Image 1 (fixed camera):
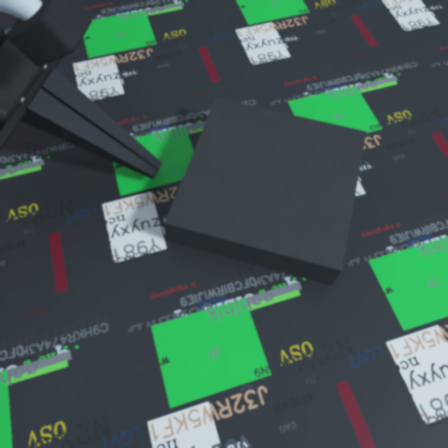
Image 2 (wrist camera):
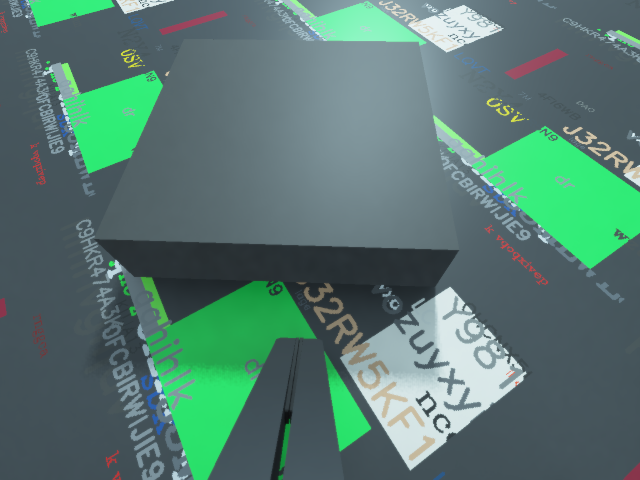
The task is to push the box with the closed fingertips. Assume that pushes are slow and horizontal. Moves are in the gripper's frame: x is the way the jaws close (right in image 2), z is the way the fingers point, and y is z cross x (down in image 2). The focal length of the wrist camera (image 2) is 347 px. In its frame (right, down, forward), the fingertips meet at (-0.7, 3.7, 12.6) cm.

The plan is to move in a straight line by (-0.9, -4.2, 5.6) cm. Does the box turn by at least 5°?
No
